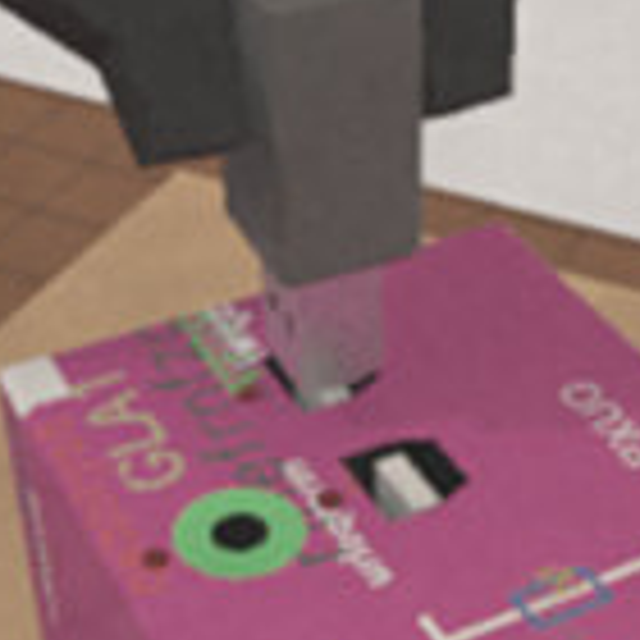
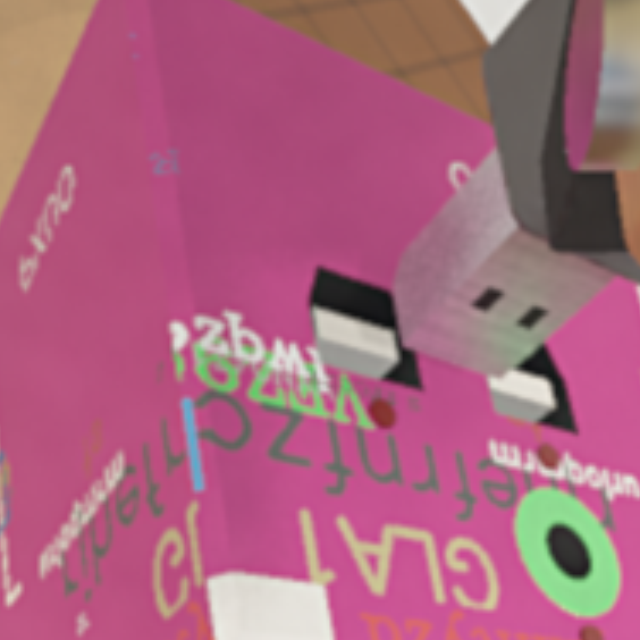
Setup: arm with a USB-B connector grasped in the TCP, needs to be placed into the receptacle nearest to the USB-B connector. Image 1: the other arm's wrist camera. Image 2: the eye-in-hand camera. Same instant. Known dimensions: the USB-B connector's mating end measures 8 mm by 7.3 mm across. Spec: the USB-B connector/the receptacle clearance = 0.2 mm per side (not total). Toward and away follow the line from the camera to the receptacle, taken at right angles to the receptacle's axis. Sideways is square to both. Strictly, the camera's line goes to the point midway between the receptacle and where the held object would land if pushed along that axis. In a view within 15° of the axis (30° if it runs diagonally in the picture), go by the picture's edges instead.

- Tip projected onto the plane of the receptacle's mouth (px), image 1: (328, 397)
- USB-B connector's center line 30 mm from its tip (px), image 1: (315, 21)
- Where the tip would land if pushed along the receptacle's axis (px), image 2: (406, 353)
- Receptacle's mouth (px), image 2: (363, 327)
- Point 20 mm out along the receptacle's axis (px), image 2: (582, 87)
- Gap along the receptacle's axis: 3.9 mm
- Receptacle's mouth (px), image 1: (322, 371)
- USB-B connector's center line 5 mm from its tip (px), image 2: (492, 266)

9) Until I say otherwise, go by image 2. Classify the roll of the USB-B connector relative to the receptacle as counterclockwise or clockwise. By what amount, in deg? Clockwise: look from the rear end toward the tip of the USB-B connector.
Clockwise, 2.7 degrees
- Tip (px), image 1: (326, 359)
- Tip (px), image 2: (441, 317)
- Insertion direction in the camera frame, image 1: [0.02, 0.88, 0.48]
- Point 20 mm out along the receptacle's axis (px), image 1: (314, 163)

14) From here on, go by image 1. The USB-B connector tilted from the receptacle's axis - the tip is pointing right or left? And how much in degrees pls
0.0 degrees
